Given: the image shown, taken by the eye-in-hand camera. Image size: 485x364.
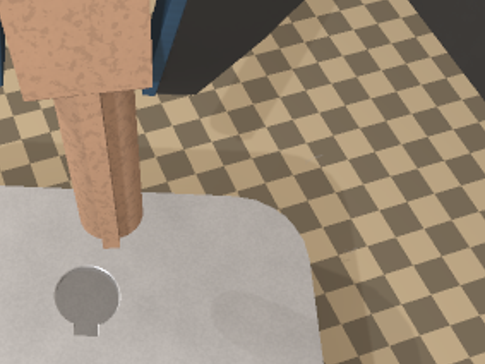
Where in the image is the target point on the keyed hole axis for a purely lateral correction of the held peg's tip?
(92, 260)
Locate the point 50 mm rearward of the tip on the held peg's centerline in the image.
(82, 13)
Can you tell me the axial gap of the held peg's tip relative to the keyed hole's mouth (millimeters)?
21.0 mm
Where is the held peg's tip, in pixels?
(111, 213)
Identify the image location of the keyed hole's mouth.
(87, 295)
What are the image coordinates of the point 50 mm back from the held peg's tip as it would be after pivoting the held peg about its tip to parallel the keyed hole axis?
(142, 43)
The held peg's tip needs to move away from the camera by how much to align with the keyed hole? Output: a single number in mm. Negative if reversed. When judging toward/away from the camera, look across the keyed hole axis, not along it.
-12.2
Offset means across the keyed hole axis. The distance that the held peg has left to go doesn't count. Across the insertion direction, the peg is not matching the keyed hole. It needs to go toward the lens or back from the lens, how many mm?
Toward the lens, 12.2 mm.
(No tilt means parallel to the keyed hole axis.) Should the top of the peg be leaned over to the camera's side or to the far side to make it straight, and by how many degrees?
To the camera's side, 6 degrees.
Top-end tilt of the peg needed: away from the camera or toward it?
The top end needs tilting 6° toward the camera.
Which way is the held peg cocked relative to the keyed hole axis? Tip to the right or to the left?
right
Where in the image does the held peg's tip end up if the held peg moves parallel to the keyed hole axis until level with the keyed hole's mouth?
(103, 253)
